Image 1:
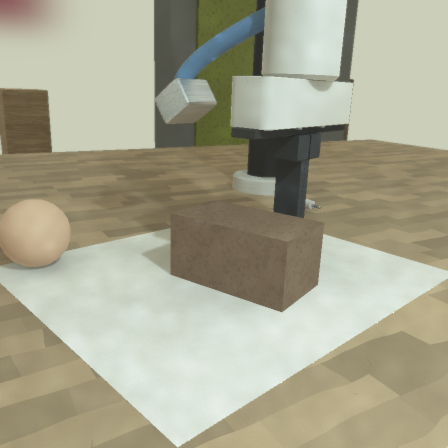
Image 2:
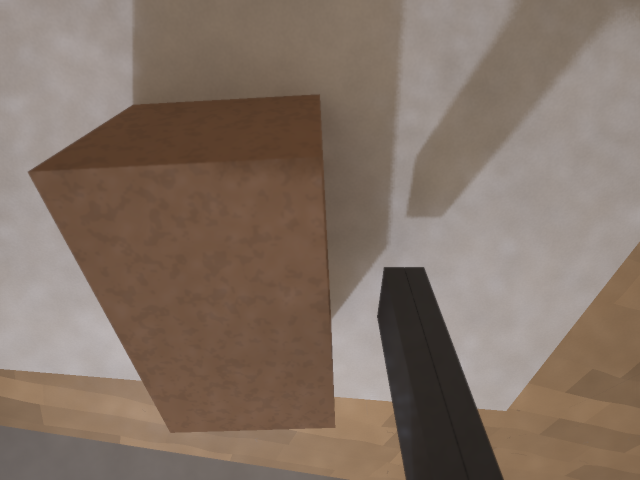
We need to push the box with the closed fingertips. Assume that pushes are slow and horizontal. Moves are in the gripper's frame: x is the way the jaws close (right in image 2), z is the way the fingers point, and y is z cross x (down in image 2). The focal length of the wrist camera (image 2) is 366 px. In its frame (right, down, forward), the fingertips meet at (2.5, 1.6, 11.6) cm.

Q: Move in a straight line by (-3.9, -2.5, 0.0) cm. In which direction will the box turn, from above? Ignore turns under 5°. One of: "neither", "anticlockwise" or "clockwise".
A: anticlockwise

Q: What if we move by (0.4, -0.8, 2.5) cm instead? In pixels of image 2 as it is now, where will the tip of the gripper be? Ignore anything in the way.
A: (399, 228)

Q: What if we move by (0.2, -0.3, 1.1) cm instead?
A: (399, 261)

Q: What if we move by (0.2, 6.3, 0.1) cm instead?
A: (383, 403)
